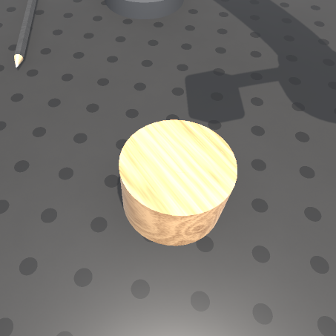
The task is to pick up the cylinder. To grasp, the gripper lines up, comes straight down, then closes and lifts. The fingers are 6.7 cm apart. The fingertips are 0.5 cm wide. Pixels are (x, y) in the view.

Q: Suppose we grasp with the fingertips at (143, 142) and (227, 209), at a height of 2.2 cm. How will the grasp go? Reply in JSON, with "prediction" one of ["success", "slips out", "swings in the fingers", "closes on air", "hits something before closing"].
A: {"prediction": "success"}
